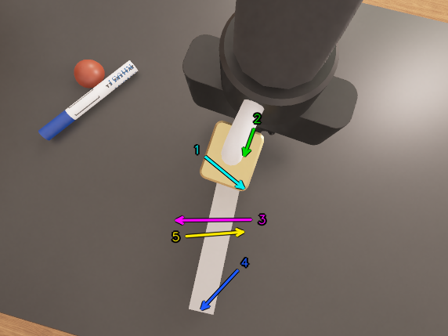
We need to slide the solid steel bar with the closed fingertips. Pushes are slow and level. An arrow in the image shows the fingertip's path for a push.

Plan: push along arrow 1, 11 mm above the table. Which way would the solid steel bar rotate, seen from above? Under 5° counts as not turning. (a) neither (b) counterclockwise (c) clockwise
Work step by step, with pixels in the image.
The push goes from [205, 157] to [243, 187].
In the image, it goes mostly right.
The center of mass is at [220, 222].
The push's line passes above the center of mass.
Pushing right, above the center of mass, turns it clockwise.
Answer: c
